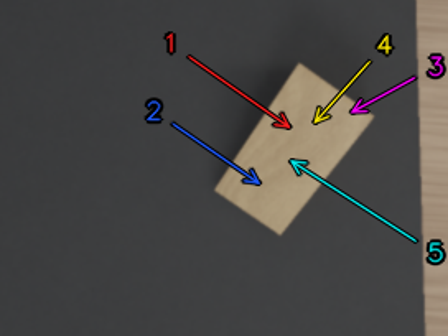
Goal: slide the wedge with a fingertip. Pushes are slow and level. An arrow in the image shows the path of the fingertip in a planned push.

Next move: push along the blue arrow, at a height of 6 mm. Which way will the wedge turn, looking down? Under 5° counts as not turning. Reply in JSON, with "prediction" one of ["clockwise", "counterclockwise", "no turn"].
{"prediction": "counterclockwise"}
